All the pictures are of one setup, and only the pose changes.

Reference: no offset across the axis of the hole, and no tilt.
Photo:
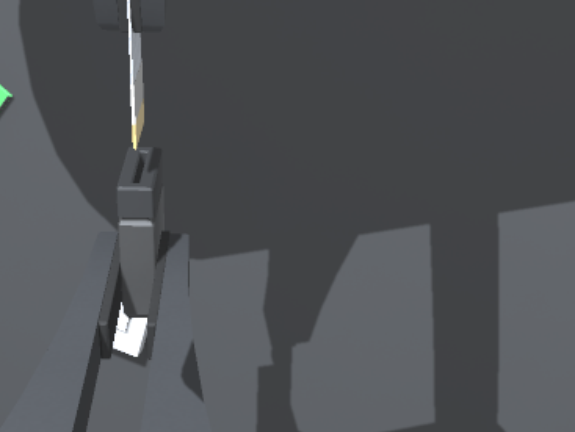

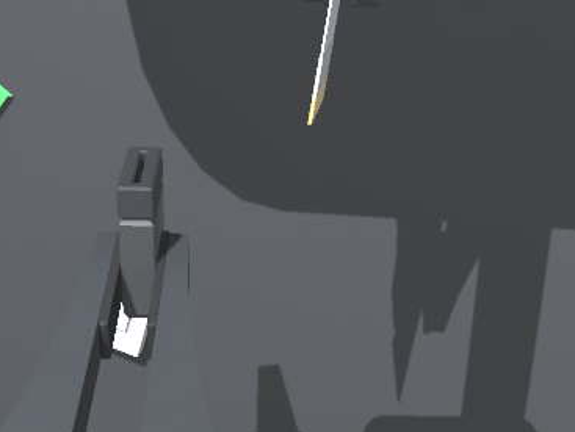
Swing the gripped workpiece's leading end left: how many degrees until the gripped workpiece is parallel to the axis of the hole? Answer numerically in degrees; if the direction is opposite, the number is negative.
-7.0
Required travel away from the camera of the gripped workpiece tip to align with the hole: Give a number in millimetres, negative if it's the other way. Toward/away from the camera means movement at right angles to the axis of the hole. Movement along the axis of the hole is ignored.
6
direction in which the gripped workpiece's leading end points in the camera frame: [-0.17, 0.83, 0.53]

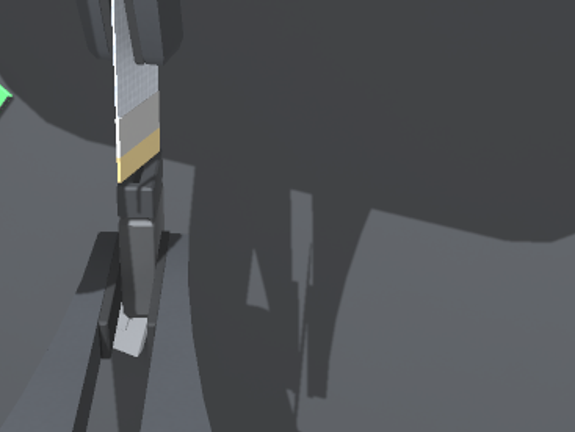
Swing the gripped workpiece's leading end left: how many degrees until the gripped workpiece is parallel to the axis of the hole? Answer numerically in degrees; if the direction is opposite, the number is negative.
-0.8
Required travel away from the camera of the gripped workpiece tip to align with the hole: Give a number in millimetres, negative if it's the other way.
9
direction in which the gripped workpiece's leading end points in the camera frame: [-0.08, 0.81, 0.58]

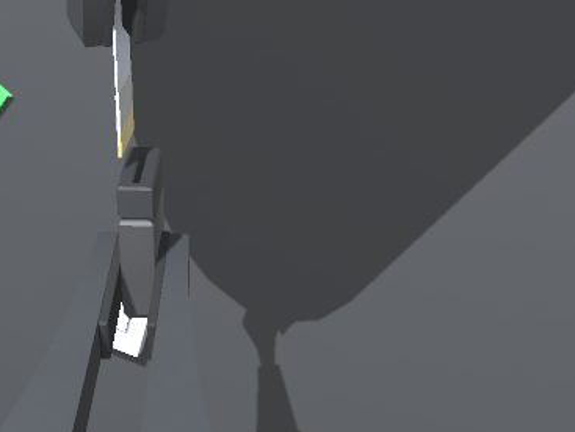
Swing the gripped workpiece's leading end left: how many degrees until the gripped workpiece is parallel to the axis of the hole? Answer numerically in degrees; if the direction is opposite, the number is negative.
0.0
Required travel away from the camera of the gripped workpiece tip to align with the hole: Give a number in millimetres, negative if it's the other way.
-4
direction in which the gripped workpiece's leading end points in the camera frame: [-0.05, 0.84, 0.53]

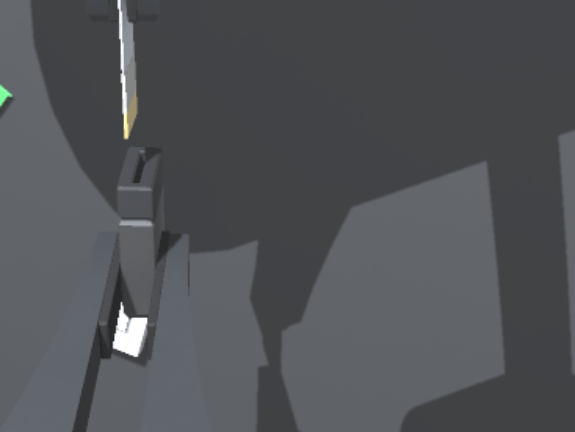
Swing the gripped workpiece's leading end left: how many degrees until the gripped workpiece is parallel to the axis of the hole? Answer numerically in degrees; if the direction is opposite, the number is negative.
0.2
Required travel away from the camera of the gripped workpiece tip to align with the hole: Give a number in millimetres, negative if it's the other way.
-3
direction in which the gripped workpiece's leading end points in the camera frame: [-0.05, 0.85, 0.52]
